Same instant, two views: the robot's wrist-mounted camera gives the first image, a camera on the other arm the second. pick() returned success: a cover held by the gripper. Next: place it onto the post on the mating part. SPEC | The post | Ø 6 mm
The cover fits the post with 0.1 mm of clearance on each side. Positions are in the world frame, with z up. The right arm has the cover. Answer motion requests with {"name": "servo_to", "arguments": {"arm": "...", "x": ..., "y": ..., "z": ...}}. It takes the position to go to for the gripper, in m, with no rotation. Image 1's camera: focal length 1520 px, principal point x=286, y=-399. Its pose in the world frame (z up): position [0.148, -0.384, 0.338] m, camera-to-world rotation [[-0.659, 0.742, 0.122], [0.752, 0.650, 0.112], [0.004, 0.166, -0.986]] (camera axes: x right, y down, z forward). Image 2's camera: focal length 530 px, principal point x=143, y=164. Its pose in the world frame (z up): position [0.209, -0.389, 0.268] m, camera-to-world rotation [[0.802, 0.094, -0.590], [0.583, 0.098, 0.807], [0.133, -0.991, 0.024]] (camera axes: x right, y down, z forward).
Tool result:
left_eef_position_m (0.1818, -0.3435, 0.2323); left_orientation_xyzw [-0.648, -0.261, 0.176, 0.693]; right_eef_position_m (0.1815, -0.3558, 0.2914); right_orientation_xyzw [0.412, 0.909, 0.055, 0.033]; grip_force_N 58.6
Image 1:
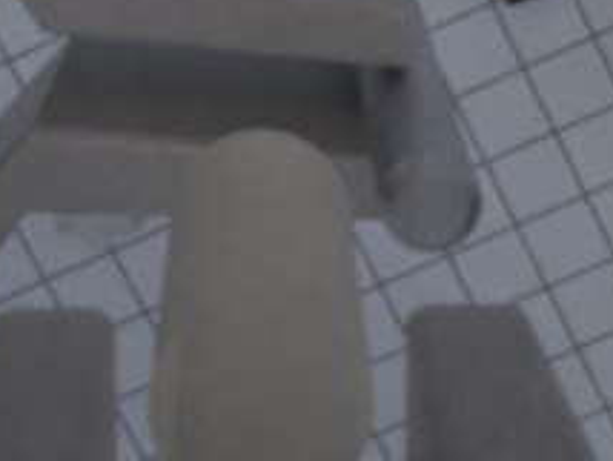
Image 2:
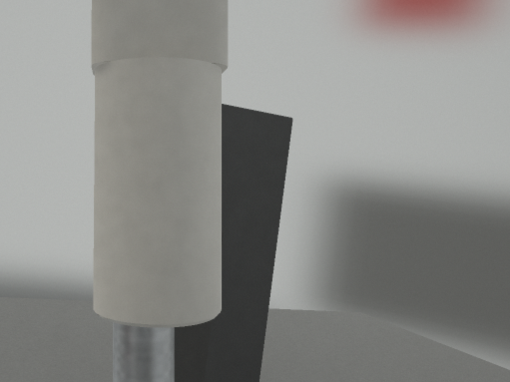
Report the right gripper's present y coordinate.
-0.3558 m
